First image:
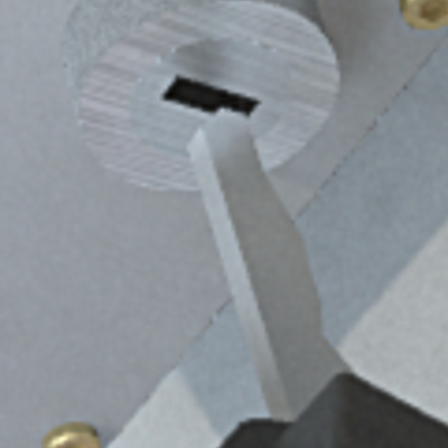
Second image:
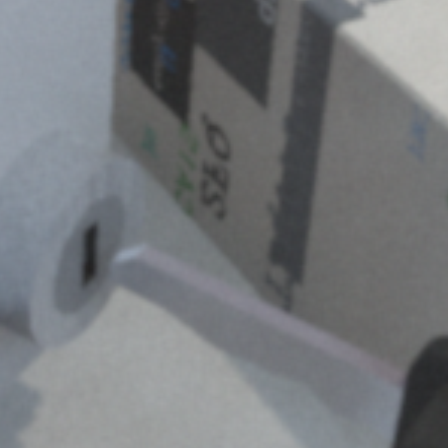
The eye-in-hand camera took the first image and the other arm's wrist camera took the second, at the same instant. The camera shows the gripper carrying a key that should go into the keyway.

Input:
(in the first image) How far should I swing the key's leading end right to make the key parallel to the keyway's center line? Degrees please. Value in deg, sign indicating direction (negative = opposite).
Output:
1
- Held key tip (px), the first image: (225, 120)
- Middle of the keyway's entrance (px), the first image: (211, 99)
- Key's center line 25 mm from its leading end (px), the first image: (303, 360)
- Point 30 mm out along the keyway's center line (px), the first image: (297, 385)
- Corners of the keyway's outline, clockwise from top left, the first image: (177, 74), (261, 100), (243, 123), (159, 98)
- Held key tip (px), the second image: (114, 266)
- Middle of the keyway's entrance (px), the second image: (89, 254)
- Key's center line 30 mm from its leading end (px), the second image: (377, 398)
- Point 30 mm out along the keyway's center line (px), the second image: (349, 381)
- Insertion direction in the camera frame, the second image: [-0.79, -0.34, 0.51]
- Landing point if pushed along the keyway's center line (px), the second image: (91, 255)
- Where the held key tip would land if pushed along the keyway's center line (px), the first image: (218, 96)
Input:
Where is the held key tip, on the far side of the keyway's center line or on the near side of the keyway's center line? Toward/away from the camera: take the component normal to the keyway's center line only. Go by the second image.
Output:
Far side
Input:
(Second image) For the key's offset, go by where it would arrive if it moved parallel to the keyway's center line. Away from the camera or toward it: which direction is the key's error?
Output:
Away from the camera.
